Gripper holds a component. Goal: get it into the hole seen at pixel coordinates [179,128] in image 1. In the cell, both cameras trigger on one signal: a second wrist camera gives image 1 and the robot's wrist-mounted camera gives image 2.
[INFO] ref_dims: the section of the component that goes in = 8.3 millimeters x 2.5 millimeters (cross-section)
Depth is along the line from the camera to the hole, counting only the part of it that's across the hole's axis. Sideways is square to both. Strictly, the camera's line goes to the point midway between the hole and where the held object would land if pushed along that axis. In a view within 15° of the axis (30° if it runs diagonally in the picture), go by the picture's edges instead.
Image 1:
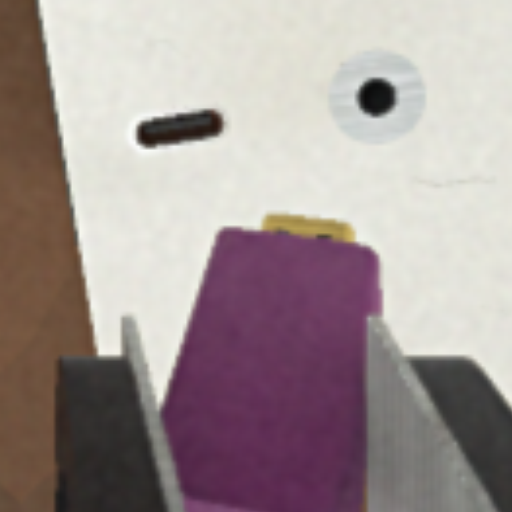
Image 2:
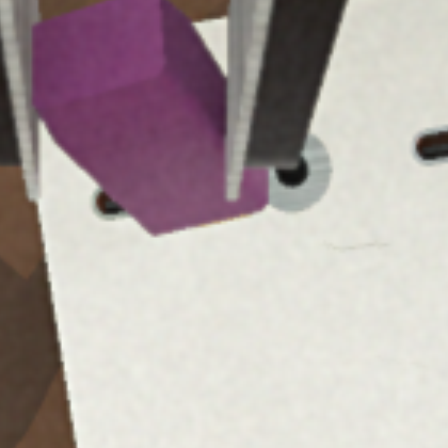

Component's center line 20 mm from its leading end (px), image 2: [165, 138]
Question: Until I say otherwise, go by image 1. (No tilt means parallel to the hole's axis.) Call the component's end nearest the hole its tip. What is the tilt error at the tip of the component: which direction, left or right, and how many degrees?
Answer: Right, 21°
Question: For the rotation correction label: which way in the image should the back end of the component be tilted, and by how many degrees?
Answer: Right, 21°
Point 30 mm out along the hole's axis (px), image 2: [133, 54]
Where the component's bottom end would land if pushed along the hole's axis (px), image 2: [218, 242]
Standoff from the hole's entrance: 8.7 mm
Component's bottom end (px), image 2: [224, 211]
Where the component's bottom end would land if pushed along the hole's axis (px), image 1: [285, 178]
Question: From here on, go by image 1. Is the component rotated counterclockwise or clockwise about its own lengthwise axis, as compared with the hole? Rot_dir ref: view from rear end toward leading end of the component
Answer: Clockwise
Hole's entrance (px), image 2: [132, 198]
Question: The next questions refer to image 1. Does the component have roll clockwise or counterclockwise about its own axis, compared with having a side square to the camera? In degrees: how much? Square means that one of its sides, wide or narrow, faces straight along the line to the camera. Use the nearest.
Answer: 14° counterclockwise
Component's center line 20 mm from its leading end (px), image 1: [277, 374]
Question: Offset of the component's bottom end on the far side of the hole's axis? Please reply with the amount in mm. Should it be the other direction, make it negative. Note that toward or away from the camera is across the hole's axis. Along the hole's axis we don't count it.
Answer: 8.6
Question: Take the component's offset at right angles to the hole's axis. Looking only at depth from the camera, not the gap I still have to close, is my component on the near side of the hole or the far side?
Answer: It's on the far side.
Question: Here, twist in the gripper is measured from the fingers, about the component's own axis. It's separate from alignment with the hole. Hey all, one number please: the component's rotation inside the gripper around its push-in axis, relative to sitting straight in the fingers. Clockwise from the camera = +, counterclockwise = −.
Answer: -5°
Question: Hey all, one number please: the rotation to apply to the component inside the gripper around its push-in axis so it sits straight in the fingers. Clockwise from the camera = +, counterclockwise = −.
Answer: 5°
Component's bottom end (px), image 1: [308, 227]
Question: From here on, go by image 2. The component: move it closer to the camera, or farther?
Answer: Farther
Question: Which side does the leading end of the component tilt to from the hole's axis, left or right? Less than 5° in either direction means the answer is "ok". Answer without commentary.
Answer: Right
